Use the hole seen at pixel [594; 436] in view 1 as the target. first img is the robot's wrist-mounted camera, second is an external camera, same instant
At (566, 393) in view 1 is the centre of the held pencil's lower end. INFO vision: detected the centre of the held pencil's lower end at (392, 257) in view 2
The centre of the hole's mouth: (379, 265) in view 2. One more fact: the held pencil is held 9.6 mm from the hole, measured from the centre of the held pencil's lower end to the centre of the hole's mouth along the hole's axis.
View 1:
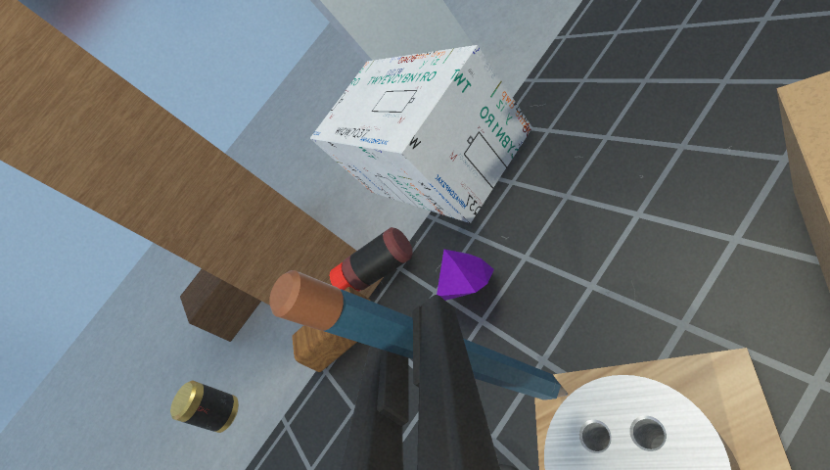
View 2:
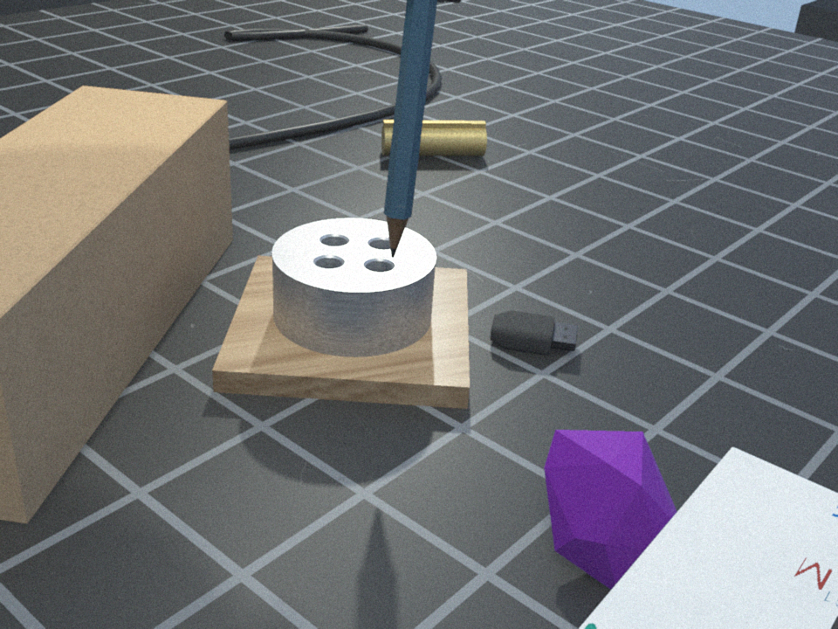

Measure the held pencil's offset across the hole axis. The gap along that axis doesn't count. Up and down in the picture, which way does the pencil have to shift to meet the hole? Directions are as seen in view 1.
Down
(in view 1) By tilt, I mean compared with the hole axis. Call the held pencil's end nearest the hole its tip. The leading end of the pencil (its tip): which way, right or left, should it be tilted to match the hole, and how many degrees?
Left, 4°
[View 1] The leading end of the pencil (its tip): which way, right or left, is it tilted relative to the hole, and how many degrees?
Right, 4°
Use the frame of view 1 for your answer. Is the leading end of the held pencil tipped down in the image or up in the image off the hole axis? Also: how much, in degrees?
up, 8 deg
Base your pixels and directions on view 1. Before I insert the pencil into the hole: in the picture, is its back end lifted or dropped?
Dropped
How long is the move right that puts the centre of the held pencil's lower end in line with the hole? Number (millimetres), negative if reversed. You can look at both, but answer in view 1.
3.4
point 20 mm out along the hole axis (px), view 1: (573, 420)
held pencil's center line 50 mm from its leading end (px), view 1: (493, 367)
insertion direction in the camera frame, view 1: [0.61, 0.52, 0.60]
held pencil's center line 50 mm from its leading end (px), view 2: (409, 108)
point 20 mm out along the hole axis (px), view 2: (381, 212)
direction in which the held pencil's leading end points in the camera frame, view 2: [-0.12, 0.92, 0.36]
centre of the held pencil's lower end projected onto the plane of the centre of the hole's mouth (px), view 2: (391, 282)
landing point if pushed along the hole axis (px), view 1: (576, 401)
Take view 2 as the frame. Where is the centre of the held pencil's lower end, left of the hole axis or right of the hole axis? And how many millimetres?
right, 4.5 mm
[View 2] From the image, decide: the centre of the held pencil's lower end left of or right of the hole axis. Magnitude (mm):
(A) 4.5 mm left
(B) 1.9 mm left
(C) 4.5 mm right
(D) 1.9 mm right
C
